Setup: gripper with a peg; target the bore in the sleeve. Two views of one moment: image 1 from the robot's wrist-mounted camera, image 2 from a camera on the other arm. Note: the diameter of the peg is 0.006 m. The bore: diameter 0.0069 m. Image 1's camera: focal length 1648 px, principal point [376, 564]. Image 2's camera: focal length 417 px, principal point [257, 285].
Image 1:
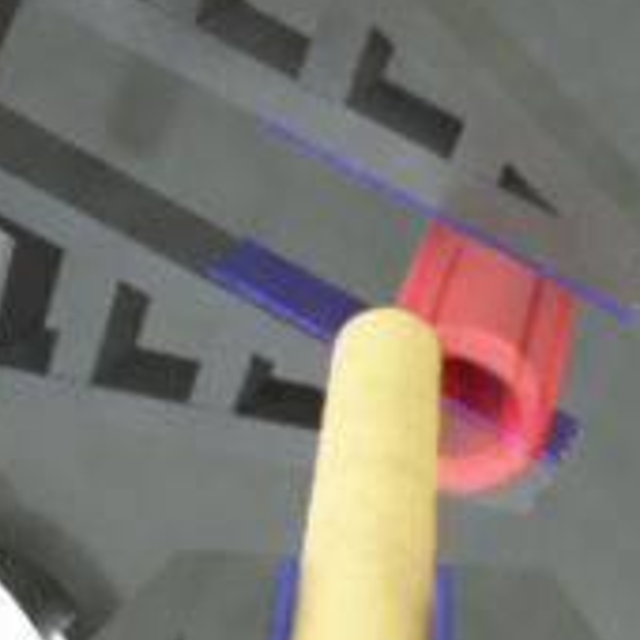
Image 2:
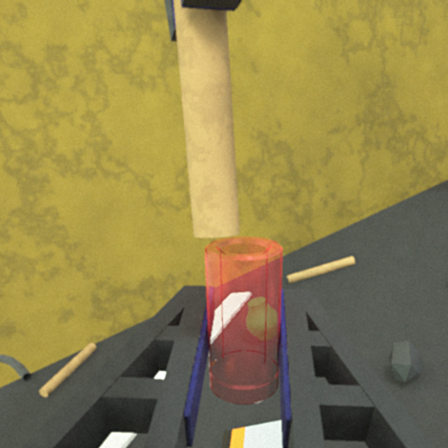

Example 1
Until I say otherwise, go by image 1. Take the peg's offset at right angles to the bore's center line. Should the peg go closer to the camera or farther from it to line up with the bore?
Farther

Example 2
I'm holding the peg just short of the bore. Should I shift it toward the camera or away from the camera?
I should shift it away from the camera.

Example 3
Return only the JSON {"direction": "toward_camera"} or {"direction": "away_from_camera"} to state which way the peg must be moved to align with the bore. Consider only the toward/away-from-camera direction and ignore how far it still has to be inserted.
{"direction": "away_from_camera"}

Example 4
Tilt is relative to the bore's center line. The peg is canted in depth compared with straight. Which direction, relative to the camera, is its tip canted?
Away from the camera

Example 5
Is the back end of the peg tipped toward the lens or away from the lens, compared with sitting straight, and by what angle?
Toward the lens, 3°

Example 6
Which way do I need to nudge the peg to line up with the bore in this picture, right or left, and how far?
Right, 4.7 mm

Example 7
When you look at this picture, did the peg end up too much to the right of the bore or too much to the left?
left

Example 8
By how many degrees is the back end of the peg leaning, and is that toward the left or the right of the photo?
8°, toward the right.
